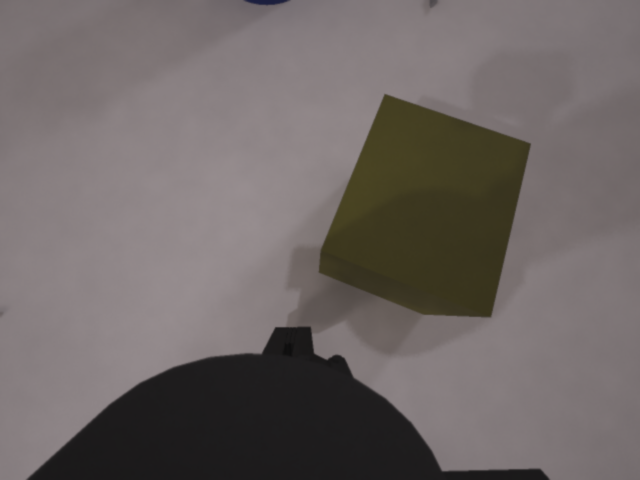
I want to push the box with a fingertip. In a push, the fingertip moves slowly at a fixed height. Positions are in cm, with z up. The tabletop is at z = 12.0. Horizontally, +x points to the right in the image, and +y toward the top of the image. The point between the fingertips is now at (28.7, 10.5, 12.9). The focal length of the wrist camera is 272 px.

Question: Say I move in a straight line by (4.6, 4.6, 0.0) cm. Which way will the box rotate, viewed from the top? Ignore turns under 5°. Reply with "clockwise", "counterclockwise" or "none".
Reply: none

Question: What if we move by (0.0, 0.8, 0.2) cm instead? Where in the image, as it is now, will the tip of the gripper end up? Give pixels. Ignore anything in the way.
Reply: (293, 320)

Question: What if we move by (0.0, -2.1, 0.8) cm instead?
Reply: (290, 378)
